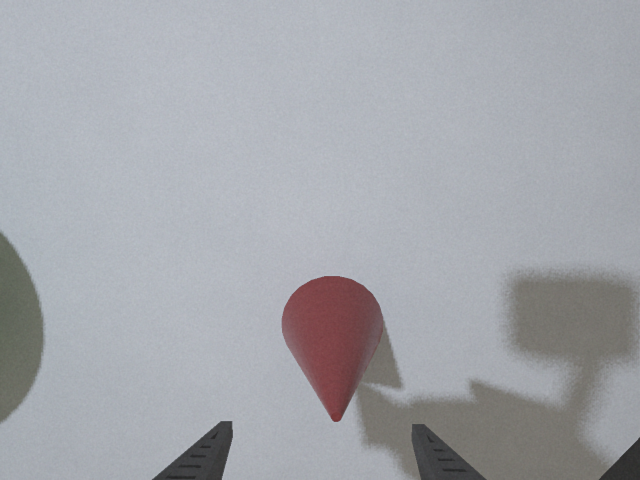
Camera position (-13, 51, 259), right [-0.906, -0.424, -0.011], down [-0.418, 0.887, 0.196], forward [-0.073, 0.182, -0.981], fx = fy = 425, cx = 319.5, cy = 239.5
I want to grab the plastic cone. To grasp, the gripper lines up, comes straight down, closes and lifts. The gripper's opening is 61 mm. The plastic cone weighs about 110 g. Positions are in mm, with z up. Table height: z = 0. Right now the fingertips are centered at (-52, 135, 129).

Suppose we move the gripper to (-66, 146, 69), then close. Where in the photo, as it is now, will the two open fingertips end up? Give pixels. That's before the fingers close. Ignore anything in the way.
(277, 381) and (402, 382)

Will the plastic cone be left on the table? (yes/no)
no
